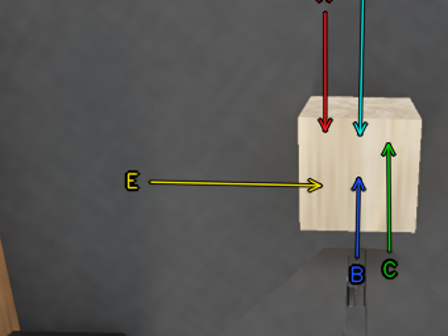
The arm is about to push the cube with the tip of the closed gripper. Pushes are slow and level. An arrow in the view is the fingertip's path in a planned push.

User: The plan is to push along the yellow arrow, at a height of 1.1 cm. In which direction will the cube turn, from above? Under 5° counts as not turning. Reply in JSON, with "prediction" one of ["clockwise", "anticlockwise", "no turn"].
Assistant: {"prediction": "anticlockwise"}
